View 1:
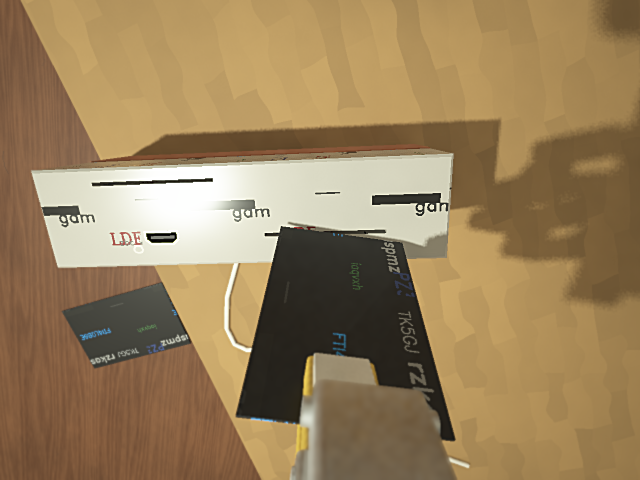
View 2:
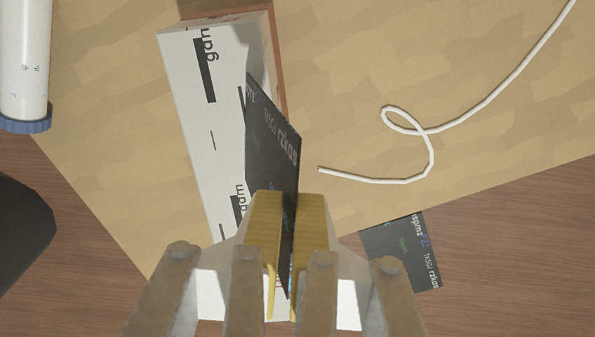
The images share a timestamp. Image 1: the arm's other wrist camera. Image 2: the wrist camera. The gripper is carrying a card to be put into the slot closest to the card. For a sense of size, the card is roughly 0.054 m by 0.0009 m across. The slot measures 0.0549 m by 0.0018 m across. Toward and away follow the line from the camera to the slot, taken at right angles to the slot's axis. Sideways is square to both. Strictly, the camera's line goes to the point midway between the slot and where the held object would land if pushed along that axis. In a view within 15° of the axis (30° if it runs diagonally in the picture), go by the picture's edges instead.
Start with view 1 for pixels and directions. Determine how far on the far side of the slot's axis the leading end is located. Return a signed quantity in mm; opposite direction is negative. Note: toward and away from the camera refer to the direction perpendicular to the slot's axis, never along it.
-0.4
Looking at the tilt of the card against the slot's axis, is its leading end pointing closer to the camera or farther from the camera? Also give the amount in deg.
17 degrees closer
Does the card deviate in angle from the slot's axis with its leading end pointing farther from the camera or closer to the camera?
closer
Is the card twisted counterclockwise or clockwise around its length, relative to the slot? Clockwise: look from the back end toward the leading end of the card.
clockwise
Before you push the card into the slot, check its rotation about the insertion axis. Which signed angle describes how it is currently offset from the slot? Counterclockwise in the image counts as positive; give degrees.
-11°
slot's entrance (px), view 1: (324, 233)
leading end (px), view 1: (341, 234)
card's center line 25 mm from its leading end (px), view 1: (342, 270)
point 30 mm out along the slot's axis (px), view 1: (322, 255)
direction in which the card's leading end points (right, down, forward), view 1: [0.04, -0.56, 0.83]
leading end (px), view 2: (246, 128)
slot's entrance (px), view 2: (249, 140)
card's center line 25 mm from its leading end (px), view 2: (255, 148)
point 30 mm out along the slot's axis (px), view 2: (241, 168)
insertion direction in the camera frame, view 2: [0.02, -0.47, 0.88]
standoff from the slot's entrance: 3.4 mm
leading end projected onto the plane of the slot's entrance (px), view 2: (247, 126)
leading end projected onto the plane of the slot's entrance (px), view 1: (341, 232)
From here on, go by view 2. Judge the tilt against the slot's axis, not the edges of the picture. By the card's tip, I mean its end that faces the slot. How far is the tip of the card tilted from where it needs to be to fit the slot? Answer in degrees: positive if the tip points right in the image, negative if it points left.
-15°
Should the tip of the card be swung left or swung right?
It should be swung right.
